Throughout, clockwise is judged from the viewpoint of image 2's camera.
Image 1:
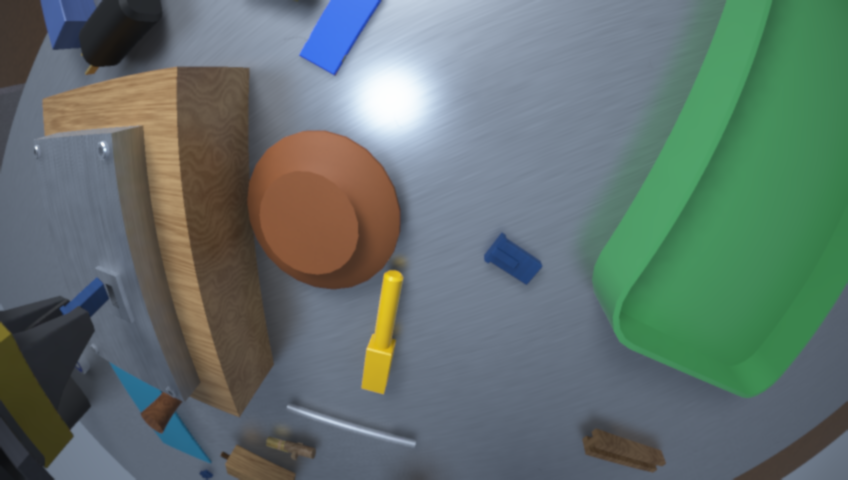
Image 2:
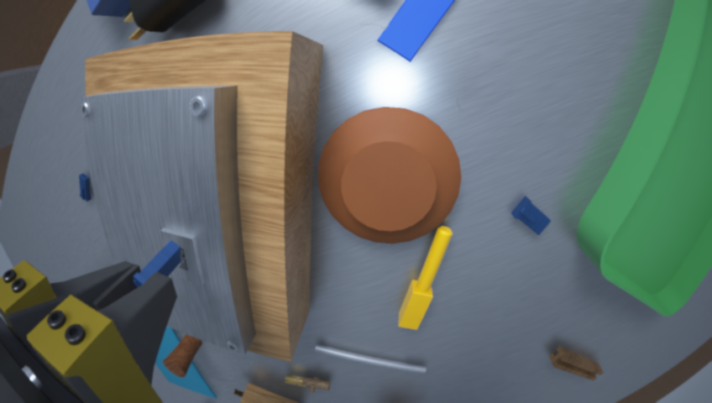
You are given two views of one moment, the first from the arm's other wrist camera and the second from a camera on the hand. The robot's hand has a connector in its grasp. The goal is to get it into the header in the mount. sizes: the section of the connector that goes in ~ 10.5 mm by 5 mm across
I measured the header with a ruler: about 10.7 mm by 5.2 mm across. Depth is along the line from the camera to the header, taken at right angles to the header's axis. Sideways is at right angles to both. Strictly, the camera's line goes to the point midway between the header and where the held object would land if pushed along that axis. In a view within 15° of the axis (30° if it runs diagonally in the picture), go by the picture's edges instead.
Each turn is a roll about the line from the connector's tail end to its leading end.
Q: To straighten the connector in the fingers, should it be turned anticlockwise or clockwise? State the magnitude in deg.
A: anticlockwise, 22.5°
